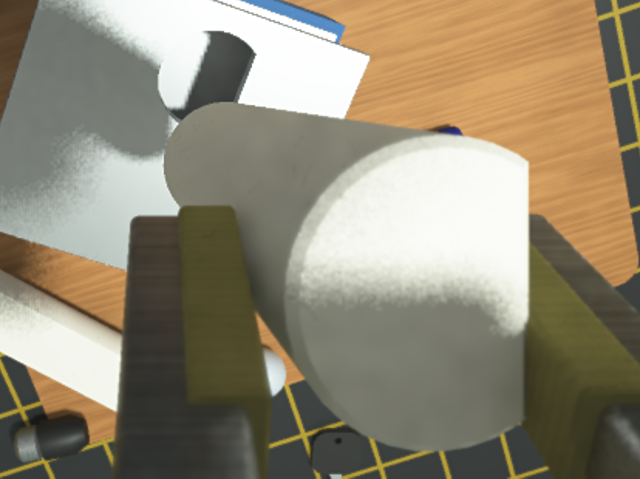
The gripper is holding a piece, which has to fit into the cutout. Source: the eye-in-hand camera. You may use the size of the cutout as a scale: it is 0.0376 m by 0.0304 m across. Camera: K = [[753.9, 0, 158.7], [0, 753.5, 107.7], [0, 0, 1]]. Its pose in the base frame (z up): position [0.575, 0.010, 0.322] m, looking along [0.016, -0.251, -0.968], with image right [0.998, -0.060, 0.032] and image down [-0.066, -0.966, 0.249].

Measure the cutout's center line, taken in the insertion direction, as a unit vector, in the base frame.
[0.00, 0.00, -1.00]

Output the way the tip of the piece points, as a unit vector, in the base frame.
[-0.08, -0.21, -0.97]

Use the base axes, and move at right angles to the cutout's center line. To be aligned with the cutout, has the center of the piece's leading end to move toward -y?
no

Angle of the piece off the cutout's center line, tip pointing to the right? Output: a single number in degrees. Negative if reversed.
-3.6

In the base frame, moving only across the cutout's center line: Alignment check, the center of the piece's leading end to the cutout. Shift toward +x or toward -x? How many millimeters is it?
+x, 3 mm

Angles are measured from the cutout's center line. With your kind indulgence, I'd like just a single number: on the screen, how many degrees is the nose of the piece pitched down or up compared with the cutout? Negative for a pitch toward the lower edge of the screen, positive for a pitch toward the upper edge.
-12.3°

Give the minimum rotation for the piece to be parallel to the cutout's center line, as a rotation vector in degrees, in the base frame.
[12, -4, 0]

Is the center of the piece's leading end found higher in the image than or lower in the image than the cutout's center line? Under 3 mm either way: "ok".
lower

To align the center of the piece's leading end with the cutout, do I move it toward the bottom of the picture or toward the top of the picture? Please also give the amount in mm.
up, 7 mm

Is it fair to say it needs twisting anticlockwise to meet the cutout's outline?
No

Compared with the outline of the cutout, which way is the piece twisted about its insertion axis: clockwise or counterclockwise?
It's twisted counterclockwise.
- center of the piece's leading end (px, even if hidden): [224, 163]
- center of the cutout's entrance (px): [211, 82]
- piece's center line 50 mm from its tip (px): [269, 190]
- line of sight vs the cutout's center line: 13.8 degrees
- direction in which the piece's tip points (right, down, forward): [-0.09, -0.04, 0.99]
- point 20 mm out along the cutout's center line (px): [217, 95]

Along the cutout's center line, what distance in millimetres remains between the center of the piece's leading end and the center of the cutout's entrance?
Can't tell exactly when looking along the axis: roughly 58 to 85 mm. A side view would settle it.
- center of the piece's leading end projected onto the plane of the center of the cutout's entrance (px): [202, 102]
